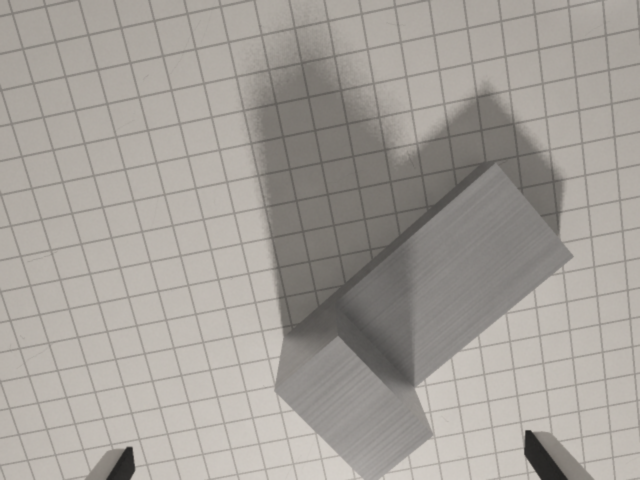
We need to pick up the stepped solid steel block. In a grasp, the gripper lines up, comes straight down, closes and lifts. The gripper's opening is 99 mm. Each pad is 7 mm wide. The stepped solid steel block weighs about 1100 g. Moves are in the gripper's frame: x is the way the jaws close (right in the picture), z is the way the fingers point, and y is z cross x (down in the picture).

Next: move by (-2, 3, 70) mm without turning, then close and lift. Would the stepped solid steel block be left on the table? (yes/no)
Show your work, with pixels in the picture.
Open fingertips: (194, 354) and (443, 344)
Their height above the table: 27 mm
Way in: clear.
The fingers overlap it by 23 mm from their tips.
They meet a corner or a slope.
That's too steep for friction to hold.
Answer: yes

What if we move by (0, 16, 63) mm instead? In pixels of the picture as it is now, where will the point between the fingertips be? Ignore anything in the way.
(326, 388)

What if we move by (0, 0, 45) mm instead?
(325, 369)

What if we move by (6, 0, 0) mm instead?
(353, 448)

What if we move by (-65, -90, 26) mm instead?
(76, 103)
